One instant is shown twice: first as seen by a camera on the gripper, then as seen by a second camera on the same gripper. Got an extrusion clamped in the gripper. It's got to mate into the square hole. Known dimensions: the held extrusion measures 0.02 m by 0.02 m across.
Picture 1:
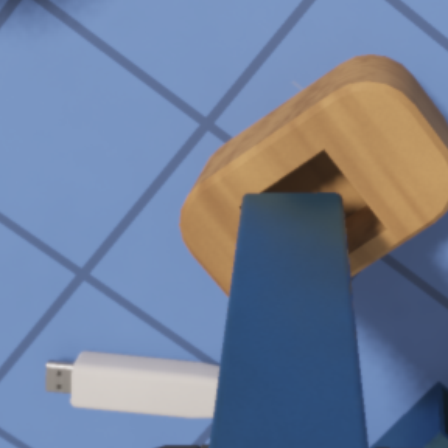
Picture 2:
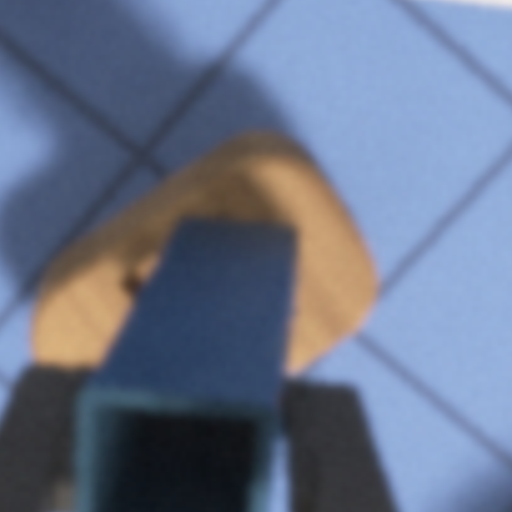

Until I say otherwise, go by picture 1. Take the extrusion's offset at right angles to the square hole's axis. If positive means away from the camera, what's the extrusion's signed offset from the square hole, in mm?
+4.5 mm
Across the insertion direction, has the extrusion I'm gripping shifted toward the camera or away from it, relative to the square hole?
It has shifted away from the camera.
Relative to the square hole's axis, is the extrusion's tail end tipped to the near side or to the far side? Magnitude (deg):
far side, 1°
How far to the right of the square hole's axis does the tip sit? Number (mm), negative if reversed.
-3.2
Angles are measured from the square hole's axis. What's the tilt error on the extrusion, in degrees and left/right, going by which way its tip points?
7° left
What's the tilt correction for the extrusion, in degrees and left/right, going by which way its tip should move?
7° right
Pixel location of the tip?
(292, 237)
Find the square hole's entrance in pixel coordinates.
(313, 218)
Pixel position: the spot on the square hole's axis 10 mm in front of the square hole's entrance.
(308, 240)
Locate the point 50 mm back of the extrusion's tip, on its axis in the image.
(289, 398)
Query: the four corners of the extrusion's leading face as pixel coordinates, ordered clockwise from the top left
(241, 192), (342, 192), (339, 279), (242, 281)
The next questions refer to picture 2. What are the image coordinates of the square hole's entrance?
(208, 298)
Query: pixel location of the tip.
(235, 280)
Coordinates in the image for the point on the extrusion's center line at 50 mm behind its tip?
(205, 379)
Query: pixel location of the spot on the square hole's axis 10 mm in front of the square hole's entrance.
(209, 317)
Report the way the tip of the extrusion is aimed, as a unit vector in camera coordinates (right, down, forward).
[0.12, -0.27, 0.95]
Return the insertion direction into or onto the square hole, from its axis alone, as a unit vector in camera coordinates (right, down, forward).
[0.01, -0.31, 0.95]
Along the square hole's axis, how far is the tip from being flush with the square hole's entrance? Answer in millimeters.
1.6 mm
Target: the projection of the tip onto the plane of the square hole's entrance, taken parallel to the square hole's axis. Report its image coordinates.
(235, 277)
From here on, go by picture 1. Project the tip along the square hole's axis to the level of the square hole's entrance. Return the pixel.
(292, 233)
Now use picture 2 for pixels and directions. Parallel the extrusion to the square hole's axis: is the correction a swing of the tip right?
no
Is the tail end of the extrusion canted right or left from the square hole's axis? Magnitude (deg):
left, 6°
